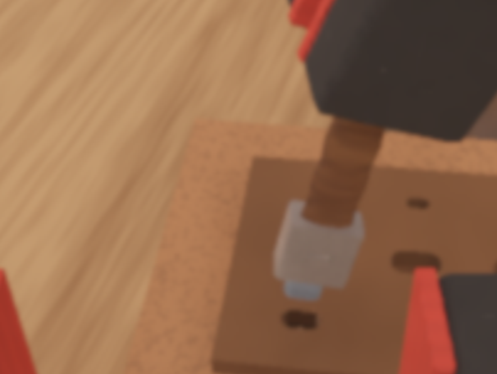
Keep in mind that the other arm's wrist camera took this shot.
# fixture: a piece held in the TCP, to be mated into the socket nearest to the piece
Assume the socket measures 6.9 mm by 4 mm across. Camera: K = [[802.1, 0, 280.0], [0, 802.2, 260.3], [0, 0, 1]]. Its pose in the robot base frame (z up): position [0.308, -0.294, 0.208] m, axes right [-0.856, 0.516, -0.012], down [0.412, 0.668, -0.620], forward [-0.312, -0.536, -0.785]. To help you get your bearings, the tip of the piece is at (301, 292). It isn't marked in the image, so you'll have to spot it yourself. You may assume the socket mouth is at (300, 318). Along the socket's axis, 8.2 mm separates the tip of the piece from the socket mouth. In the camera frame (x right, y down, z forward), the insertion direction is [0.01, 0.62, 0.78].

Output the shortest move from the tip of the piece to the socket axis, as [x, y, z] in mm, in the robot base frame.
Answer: [0.1, -0.1, 0.0]
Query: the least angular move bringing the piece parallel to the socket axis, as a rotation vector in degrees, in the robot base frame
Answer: [-2, 18, 0]
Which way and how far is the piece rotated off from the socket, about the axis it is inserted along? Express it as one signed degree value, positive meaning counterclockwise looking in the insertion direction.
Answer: +8°
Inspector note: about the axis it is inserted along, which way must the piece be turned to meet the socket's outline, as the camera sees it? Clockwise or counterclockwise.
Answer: clockwise
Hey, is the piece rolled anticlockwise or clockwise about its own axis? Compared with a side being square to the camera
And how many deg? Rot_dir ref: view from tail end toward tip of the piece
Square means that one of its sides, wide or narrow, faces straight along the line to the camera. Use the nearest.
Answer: Anticlockwise, 16°
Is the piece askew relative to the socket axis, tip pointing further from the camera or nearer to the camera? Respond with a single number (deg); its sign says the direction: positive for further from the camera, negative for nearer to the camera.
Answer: -12
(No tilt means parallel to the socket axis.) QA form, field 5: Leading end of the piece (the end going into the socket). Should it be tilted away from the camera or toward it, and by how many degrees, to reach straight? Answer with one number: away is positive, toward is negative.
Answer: 12°
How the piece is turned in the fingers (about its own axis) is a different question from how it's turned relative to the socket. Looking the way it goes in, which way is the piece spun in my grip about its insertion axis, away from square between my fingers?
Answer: Clockwise
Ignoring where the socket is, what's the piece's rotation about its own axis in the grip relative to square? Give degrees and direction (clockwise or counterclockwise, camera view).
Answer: 8° clockwise
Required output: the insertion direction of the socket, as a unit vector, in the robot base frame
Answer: [0.00, 0.00, -1.00]
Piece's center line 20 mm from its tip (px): (332, 200)
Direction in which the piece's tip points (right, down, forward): [-0.23, 0.74, 0.63]
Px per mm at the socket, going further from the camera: 4.6
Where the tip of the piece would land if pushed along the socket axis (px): (301, 319)
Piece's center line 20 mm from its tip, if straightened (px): (302, 215)
